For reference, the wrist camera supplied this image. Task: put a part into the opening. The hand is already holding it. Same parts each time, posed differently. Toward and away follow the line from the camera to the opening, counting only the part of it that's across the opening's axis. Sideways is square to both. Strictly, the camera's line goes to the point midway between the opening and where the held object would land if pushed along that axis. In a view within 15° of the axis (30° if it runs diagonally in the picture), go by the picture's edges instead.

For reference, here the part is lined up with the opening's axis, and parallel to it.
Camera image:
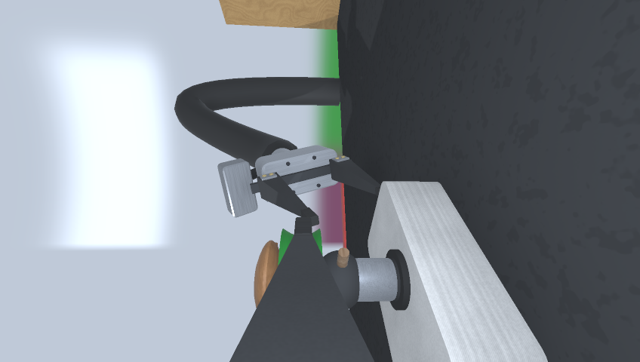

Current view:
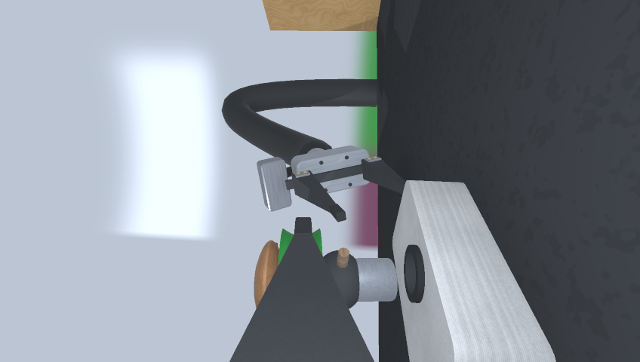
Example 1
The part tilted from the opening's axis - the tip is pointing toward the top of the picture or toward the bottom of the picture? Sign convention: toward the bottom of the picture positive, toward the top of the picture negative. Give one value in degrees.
-4
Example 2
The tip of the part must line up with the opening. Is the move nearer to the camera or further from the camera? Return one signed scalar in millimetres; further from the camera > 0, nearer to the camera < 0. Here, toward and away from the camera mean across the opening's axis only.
+6.3
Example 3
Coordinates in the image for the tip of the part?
[390, 278]
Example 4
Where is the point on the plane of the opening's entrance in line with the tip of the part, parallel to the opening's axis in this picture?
[413, 280]
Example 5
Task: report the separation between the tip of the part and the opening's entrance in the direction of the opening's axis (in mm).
11.2 mm

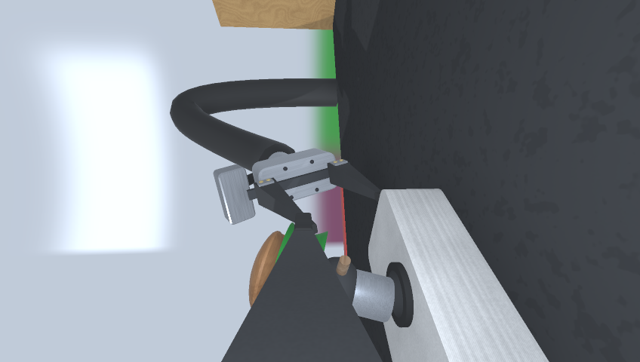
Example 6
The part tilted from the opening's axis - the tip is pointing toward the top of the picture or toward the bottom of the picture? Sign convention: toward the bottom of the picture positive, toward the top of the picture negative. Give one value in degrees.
+15
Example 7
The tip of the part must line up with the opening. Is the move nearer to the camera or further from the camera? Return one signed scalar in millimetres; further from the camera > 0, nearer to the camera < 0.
-2.1
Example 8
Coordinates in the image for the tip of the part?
[388, 299]
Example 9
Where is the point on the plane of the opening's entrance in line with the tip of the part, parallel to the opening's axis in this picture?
[394, 299]
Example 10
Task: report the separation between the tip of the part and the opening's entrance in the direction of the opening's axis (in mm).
3.0 mm

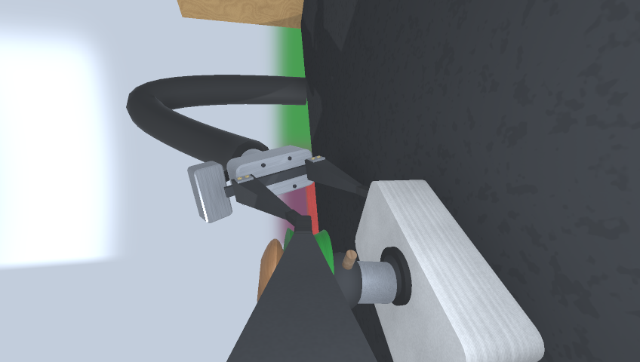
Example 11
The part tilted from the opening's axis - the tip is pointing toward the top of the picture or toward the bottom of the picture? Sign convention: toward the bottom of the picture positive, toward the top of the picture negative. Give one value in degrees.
+7
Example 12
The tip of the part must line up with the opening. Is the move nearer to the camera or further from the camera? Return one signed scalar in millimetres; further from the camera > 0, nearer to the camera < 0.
-2.9
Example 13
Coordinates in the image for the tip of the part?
[388, 282]
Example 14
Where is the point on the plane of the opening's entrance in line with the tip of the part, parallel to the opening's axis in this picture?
[390, 282]
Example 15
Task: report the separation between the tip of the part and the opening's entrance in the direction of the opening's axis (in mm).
1.3 mm
